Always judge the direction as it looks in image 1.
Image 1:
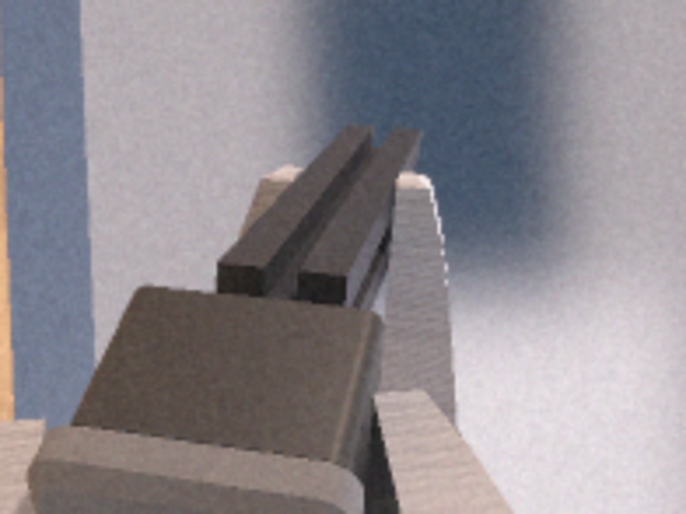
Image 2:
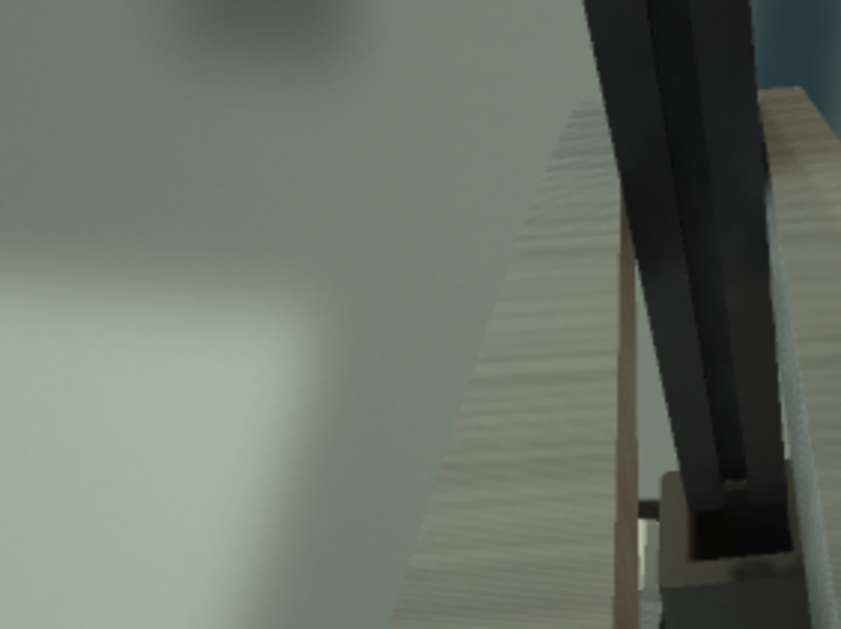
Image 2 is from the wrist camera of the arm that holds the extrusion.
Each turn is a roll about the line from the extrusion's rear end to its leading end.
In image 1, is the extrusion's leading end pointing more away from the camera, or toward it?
Toward
